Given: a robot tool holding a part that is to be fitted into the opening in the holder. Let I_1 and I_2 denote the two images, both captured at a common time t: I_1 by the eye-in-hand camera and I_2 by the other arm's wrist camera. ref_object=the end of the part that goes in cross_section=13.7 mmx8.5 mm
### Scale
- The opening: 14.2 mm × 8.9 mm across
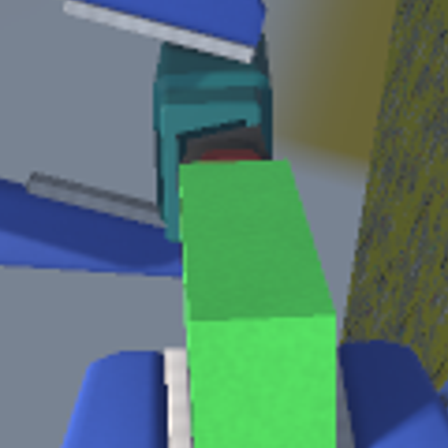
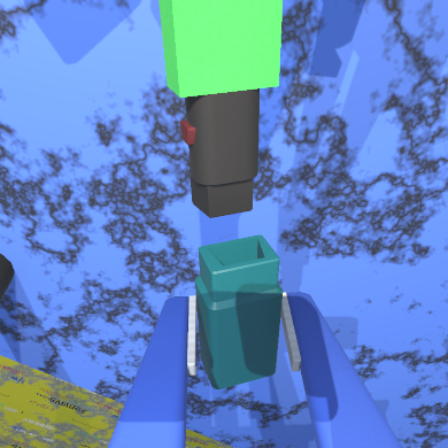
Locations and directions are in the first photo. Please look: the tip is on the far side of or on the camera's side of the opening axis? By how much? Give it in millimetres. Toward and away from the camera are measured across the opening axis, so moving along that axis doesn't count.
camera's side, 2.9 mm
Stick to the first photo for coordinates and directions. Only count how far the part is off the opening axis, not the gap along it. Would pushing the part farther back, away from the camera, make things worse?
No
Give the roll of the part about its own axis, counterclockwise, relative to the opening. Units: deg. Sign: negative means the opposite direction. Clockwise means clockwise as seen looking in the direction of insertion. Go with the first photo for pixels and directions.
0.1
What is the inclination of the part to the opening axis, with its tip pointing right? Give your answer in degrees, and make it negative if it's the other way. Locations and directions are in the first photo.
-2.8
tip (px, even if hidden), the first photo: x=223, y=181
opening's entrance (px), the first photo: x=213, y=174
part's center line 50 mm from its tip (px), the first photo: x=251, y=351
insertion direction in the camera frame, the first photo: [0.00, -0.44, 0.90]
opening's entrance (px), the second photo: x=238, y=252
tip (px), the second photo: x=225, y=207
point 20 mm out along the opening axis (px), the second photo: x=238, y=177
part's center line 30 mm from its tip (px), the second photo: x=221, y=63
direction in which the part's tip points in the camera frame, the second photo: [0.04, 0.78, 0.62]
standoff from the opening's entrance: 12.3 mm
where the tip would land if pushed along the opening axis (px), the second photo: x=225, y=251
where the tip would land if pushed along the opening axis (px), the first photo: x=224, y=152
